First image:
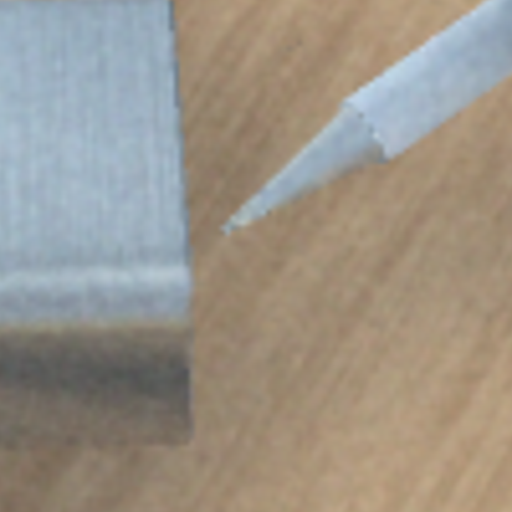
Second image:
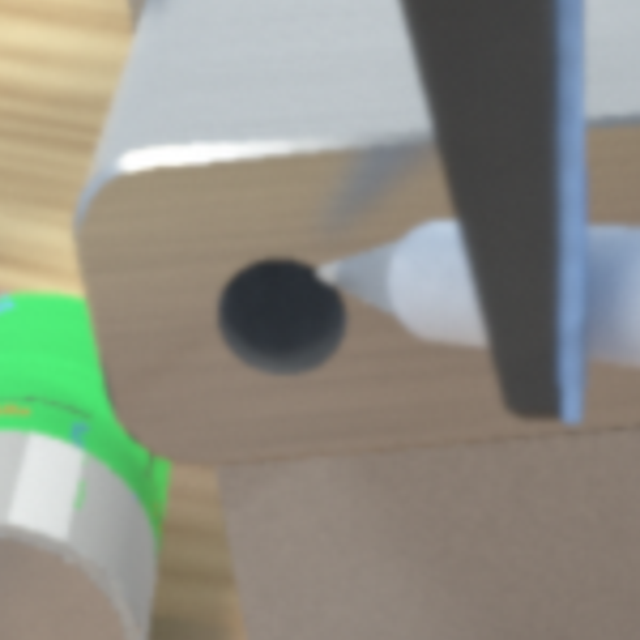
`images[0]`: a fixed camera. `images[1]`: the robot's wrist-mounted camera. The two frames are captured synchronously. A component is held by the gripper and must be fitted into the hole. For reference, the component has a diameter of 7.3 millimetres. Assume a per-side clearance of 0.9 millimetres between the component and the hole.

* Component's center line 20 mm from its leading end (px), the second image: [464, 283]
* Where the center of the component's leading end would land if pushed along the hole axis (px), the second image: [323, 251]
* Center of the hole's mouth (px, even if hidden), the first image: [188, 293]
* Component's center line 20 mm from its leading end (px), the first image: [385, 117]
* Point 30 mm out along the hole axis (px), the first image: [493, 283]
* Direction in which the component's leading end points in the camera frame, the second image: [-0.57, -0.17, 0.80]
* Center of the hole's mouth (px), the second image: [282, 317]
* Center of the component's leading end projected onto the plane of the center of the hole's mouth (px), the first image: [186, 232]
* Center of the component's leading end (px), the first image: [224, 231]
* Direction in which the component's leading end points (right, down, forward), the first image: [-0.80, 0.59, -0.15]

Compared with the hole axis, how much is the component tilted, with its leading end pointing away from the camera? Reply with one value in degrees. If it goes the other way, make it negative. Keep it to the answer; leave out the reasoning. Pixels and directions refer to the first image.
-14

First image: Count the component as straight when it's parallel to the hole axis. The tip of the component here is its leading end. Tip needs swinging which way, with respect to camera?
Away from the camera.

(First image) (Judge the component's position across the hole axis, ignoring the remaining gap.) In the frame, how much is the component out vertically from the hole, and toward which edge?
6 mm, toward the top edge

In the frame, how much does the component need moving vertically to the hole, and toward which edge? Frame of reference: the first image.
6 mm, toward the bottom edge
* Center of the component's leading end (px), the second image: [321, 272]
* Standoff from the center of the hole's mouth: 4 mm
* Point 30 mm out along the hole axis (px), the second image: [257, 530]

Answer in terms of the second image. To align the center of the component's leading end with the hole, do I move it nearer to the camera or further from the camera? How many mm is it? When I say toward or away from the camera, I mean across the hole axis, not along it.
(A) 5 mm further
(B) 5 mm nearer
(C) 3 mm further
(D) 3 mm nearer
A
